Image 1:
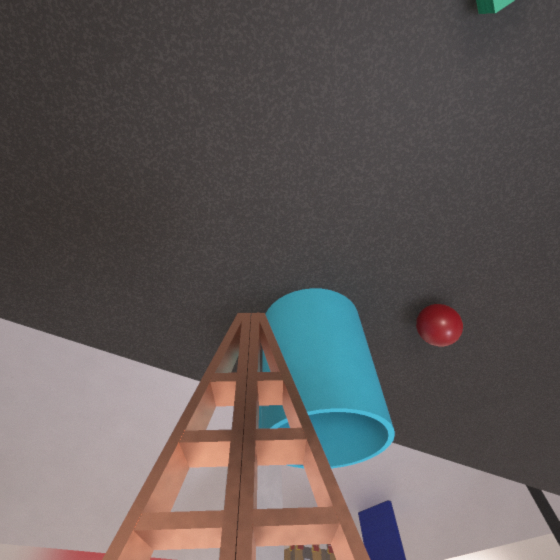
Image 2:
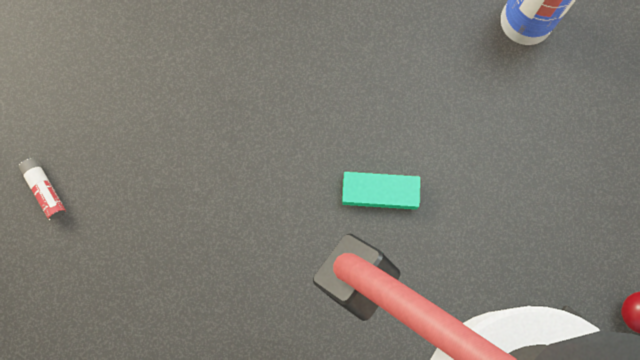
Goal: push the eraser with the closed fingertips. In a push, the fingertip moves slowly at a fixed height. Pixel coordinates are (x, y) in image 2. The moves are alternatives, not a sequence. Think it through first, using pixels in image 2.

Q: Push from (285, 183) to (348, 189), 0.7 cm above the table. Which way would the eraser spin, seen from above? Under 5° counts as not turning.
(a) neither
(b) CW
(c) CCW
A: Center of mass: (380, 190)
Looking along the push, its line passes 0.1 cm right of the center of mass.
That leaves almost no lever to turn it.
Answer: a

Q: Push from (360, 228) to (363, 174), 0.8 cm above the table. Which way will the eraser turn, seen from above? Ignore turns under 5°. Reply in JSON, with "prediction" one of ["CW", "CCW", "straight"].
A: Center of mass: (380, 190)
Looking along the push, its line passes 1.5 cm left of the center of mass.
Pushing on the left turns it clockwise.
Answer: {"prediction": "CW"}

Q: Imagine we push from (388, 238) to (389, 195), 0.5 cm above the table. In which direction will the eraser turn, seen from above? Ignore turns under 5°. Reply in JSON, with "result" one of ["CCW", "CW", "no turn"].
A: Center of mass: (380, 190)
Looking along the push, its line passes 0.7 cm right of the center of mass.
Pushing on the right turns it counterclockwise.
Answer: {"result": "CCW"}
